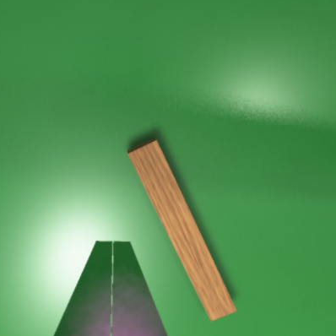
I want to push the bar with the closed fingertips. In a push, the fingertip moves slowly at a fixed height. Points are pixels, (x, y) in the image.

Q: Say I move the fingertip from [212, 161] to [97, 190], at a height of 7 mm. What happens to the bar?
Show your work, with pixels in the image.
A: In the image, it goes mostly left.
The center of mass is at [184, 234].
The push's line passes above the center of mass.
Pushing left, above the center of mass, turns it counterclockwise.
Answer: It slides, and turns counterclockwise by about 35° (seen from above).
